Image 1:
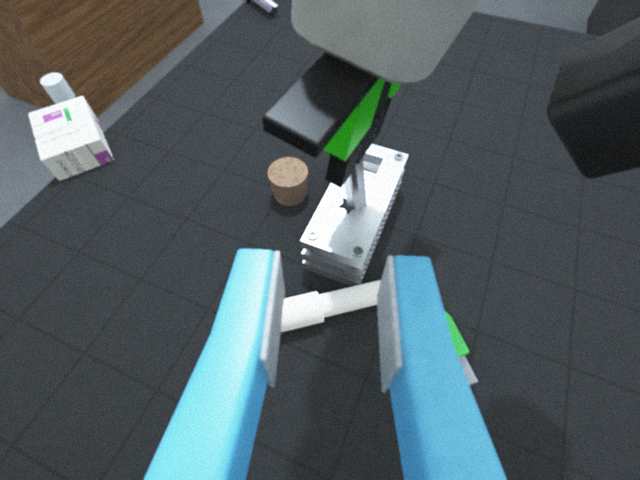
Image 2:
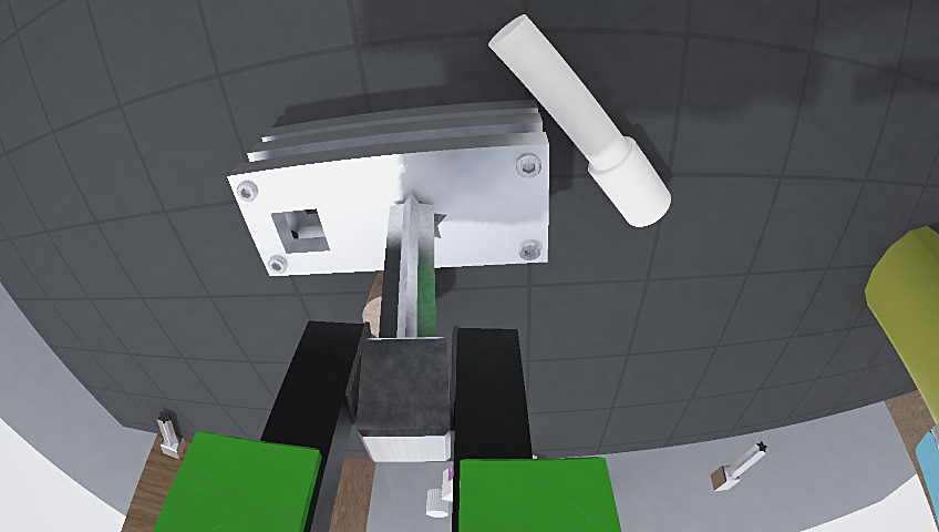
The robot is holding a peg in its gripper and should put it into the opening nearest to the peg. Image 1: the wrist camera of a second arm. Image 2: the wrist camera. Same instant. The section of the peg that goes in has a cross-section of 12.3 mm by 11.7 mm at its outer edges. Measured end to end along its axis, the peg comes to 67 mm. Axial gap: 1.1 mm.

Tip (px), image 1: [357, 203]
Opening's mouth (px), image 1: [348, 205]
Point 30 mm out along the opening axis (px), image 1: [352, 171]
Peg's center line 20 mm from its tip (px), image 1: [355, 182]
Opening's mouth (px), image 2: [423, 223]
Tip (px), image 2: [412, 211]
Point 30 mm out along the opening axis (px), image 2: [410, 296]
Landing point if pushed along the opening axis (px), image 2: [412, 209]
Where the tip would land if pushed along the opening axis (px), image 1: [357, 204]
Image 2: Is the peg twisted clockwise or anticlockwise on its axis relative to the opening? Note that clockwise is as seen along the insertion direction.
Clockwise
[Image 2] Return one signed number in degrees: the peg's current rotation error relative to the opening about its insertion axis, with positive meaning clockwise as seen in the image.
7.0
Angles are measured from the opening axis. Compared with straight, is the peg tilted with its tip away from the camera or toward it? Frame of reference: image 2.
It's tilted with its tip toward the camera.
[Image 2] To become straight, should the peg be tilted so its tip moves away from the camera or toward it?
It should be tilted so its tip moves away from the camera.
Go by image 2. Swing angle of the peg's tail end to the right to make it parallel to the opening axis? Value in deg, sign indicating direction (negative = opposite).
-6.6
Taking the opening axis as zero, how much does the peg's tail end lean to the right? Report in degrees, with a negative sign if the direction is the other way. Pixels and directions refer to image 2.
6.6
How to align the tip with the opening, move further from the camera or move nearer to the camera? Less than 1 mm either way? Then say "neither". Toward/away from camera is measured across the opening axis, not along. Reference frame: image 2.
Further
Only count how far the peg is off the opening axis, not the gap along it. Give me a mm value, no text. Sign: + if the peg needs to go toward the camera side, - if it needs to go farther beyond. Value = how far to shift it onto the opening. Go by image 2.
-4
